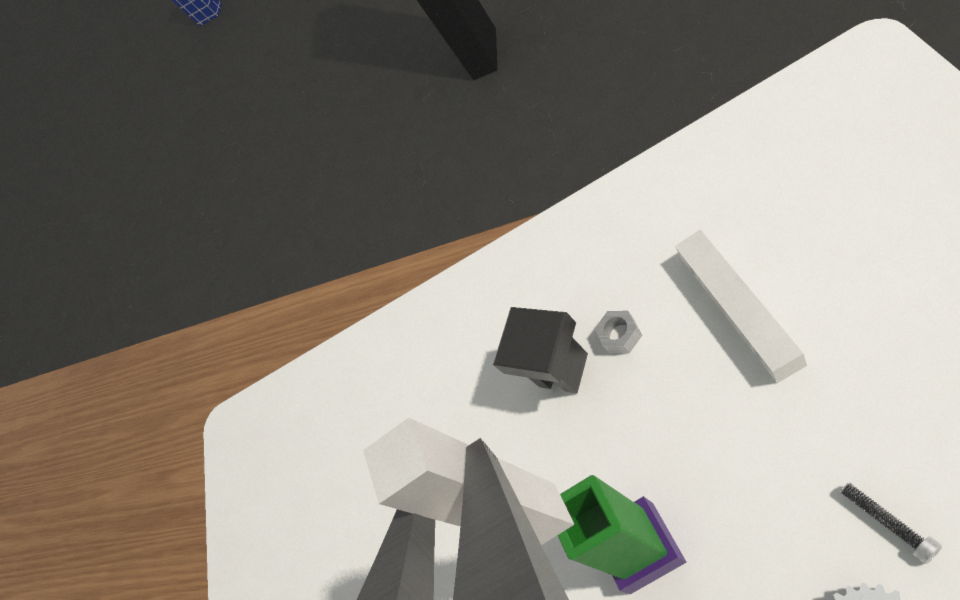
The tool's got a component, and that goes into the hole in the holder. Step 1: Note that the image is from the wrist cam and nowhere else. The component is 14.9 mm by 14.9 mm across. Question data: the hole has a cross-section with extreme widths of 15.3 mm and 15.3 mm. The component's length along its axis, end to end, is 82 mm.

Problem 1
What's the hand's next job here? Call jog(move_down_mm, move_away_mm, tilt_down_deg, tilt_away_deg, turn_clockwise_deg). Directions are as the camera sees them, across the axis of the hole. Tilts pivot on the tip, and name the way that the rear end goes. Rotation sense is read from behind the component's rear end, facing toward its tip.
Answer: jog(-5.0, 0.3, -2, -2, 0)

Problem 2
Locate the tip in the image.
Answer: [545, 515]

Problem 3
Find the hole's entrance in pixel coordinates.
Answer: [581, 516]

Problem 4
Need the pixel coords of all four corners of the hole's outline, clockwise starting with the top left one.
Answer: [554, 507], [589, 486], [609, 525], [573, 546]

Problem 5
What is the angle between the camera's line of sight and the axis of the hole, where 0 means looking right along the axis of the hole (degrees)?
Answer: 23

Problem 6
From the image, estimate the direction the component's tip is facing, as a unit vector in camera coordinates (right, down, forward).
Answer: [0.52, 0.40, 0.75]

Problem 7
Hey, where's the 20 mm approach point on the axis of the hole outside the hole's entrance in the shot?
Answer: [560, 505]

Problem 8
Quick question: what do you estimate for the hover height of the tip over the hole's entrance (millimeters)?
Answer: 28

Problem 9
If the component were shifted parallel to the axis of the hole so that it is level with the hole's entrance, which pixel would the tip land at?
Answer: [576, 529]
